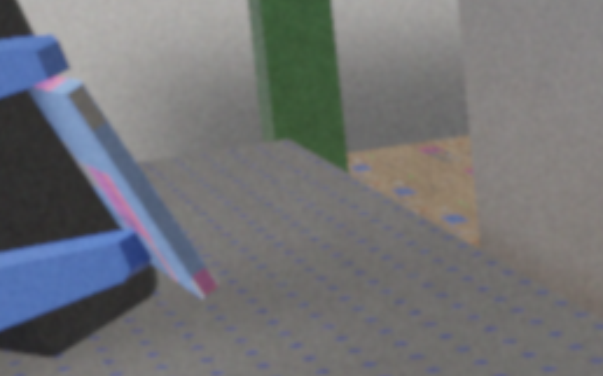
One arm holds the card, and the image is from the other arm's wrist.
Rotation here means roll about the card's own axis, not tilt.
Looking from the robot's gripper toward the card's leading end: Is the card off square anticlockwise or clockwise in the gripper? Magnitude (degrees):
clockwise, 11 deg
